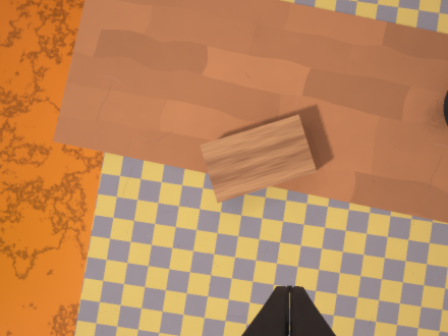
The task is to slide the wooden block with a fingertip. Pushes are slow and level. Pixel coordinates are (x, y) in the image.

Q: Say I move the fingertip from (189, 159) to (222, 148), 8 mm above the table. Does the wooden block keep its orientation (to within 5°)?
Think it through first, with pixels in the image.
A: In the image, it goes mostly right.
The center of mass is at (259, 159).
The push's line passes above the center of mass.
Pushing right, above the center of mass, turns it clockwise.
Answer: No.
